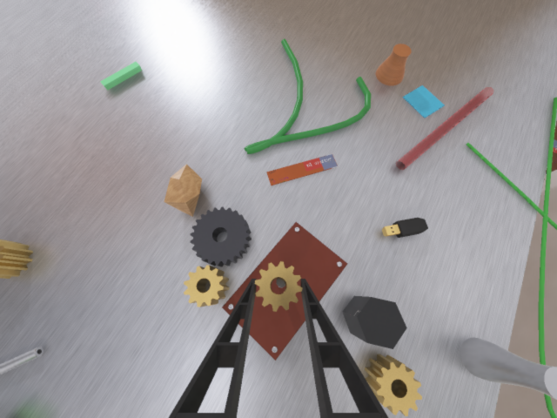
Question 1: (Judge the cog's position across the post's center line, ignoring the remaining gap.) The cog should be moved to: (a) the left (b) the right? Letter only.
b
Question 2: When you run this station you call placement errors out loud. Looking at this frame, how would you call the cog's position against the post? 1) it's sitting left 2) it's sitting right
1
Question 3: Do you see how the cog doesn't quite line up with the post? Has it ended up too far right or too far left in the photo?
It's ended up too far left.
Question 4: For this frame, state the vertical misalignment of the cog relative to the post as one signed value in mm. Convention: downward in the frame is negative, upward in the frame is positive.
-3.5 mm
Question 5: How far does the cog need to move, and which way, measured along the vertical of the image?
3.5 mm toward the top
